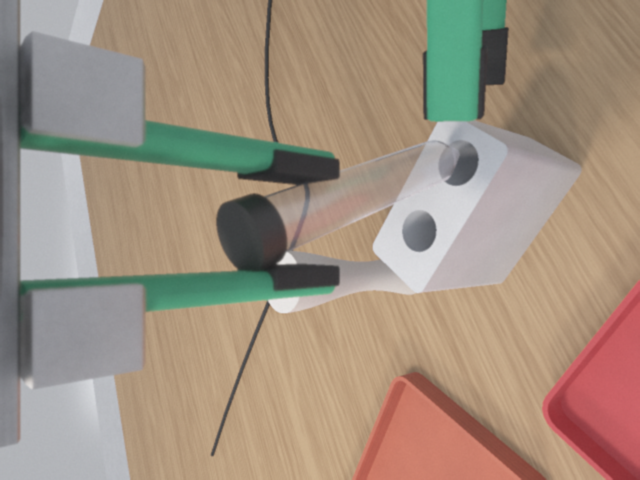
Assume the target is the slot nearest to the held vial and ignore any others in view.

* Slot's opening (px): (457, 163)
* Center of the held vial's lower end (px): (454, 154)
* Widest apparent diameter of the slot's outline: 47 px
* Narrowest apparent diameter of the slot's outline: 39 px
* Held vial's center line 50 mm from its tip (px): (382, 182)
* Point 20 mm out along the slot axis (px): (429, 157)
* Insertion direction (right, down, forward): [0.76, 0.00, 0.64]
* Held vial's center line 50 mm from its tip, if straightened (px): (374, 136)
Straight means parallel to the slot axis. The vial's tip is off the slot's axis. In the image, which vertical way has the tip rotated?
Up
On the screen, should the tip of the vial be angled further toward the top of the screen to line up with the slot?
No
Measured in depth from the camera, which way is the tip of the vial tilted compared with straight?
Away from the camera
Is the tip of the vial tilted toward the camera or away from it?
away
